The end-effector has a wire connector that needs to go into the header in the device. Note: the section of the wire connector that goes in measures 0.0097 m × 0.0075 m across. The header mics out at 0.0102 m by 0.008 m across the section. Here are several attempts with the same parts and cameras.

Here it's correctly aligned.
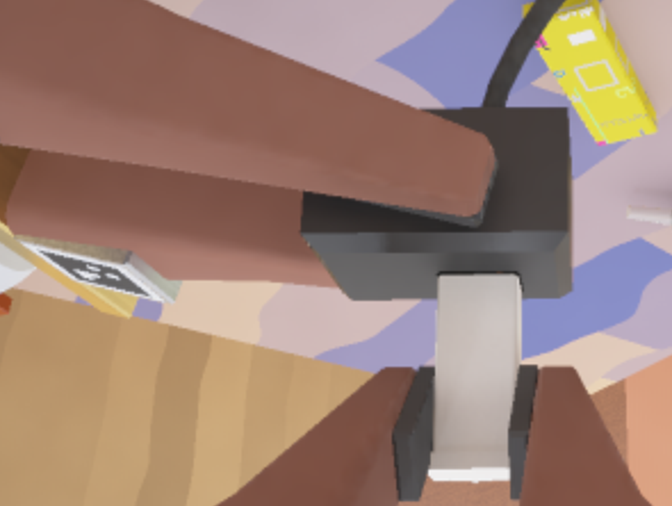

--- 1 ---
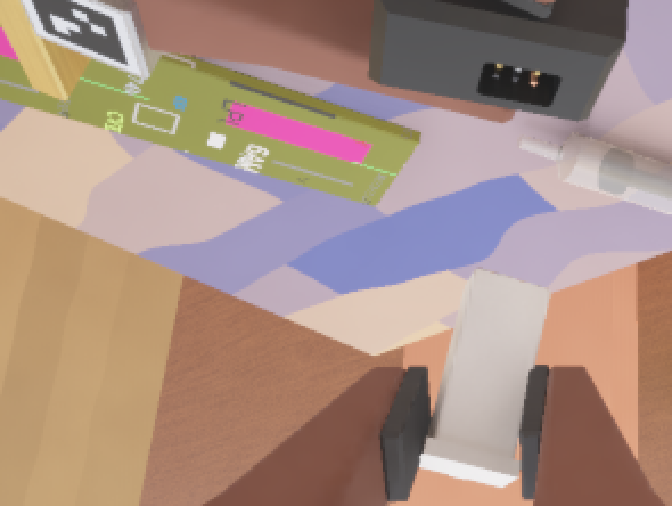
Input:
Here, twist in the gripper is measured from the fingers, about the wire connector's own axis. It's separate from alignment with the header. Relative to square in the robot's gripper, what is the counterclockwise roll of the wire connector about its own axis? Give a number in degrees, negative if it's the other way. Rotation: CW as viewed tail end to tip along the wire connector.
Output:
-19

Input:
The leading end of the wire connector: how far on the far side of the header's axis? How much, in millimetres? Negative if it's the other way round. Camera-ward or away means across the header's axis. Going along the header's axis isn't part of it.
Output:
1.9

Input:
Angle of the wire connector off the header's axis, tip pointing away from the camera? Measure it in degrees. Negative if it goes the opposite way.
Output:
1
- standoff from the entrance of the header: 27.5 mm

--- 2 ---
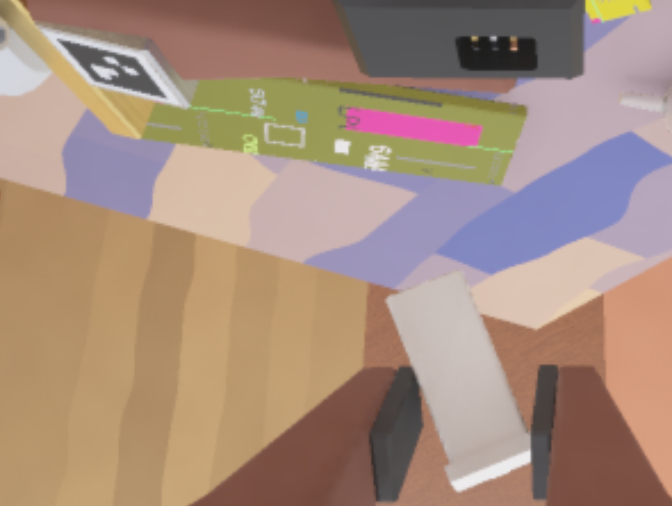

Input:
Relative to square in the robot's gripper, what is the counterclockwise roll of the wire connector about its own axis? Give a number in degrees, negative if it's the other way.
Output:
-2

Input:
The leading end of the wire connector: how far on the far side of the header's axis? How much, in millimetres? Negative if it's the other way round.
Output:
3.1
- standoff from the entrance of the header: 31.4 mm

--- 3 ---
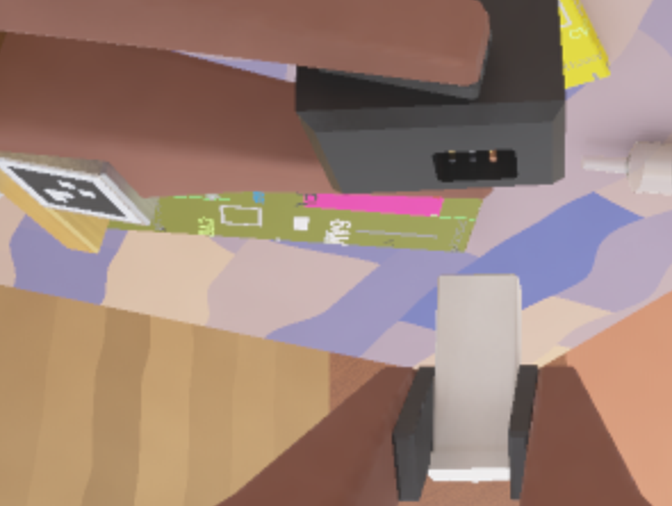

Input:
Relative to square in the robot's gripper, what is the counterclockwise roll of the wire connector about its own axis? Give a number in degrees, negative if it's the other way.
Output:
0

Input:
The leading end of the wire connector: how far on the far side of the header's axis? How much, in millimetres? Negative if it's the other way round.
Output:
3.8
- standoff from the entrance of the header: 14.2 mm

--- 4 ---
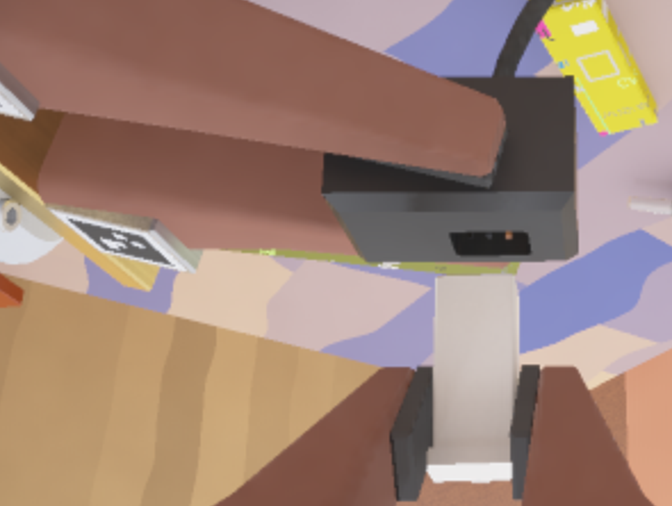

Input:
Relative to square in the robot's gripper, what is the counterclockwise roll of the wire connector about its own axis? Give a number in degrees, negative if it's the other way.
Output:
0

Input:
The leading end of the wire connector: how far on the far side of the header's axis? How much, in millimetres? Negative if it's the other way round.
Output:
-3.8

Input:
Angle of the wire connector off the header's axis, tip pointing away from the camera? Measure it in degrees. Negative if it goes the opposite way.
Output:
4
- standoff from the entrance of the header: 7.3 mm

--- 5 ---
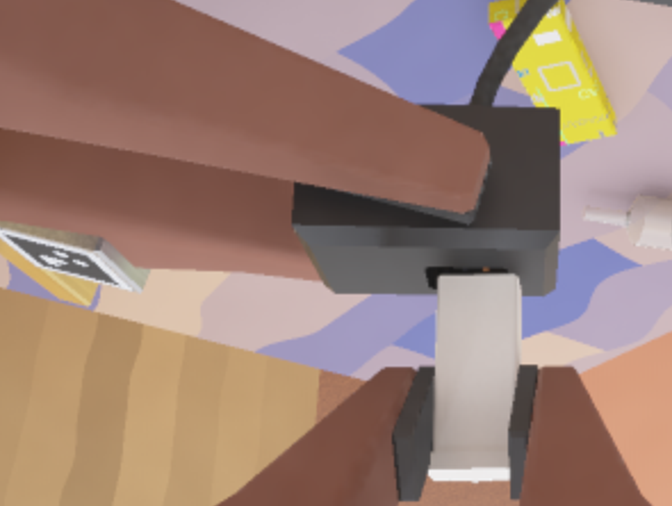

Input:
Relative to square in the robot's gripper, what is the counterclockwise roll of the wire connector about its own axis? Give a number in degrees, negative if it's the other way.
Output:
0

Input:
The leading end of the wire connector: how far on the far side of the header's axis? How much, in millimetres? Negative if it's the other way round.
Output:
-0.9

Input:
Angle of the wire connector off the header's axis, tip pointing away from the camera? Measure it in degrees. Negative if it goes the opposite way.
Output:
0
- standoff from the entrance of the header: 0.9 mm

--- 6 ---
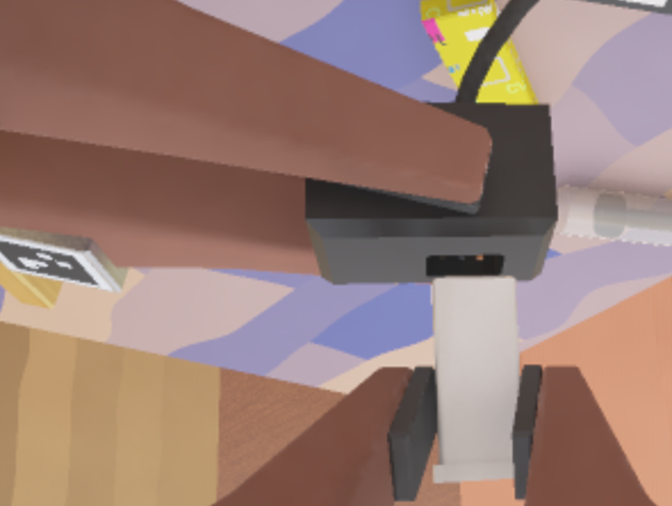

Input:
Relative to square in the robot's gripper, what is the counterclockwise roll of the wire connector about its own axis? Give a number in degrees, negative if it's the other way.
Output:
-11

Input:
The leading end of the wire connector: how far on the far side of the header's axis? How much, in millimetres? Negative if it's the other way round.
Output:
-10.8

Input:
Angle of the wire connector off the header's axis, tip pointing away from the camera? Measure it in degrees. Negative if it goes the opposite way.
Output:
-11
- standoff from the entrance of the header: 6.3 mm

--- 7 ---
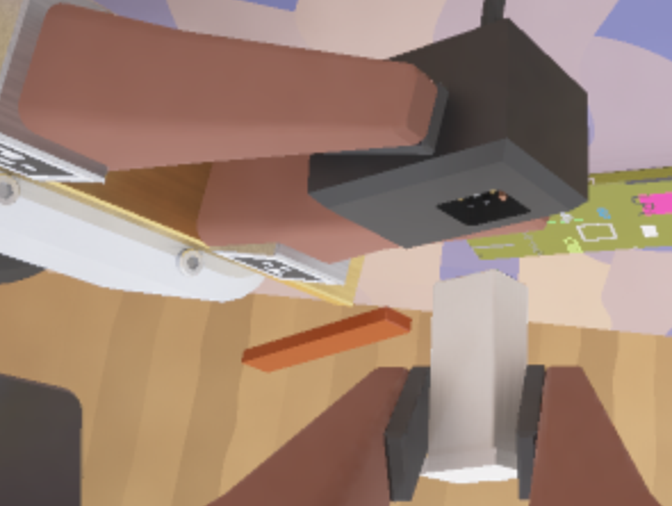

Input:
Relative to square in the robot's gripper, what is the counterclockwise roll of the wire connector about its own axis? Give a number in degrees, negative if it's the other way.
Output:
30

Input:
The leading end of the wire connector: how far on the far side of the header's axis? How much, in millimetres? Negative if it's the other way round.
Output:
-2.1

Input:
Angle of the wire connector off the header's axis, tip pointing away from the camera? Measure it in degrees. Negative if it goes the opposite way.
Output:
1
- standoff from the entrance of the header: 11.1 mm
